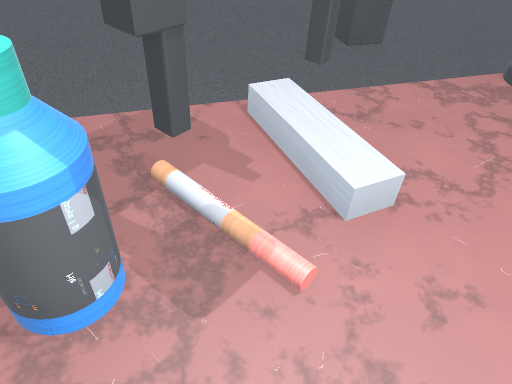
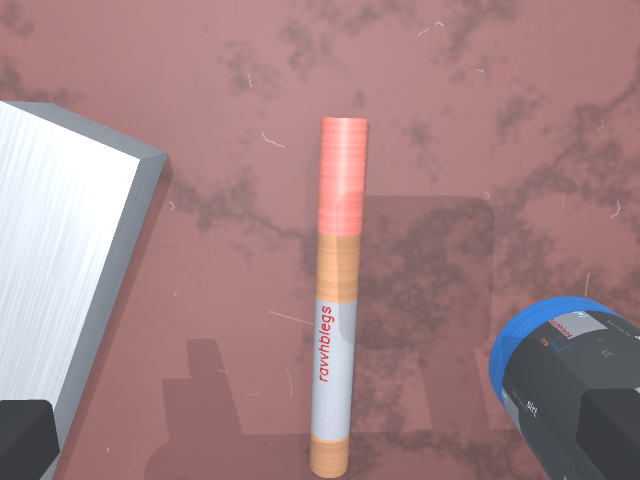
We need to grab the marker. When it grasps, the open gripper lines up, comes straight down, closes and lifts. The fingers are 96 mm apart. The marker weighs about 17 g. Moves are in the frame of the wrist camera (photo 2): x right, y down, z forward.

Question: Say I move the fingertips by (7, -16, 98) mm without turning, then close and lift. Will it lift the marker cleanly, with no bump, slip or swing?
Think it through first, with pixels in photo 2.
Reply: Open fingertips: (214, 287) and (460, 283)
Their height above the table: 2 mm
Way in: clear.
The fingers overlap it by 14 mm from their tips.
Width at the pads: 15 mm
Once gripped, the pads press on it head-on.
Weight: about 17 g
Center of mass: (335, 306), 6 mm horizontally from the middle of where it's gripped
The pads can hold that.
Answer: Yes
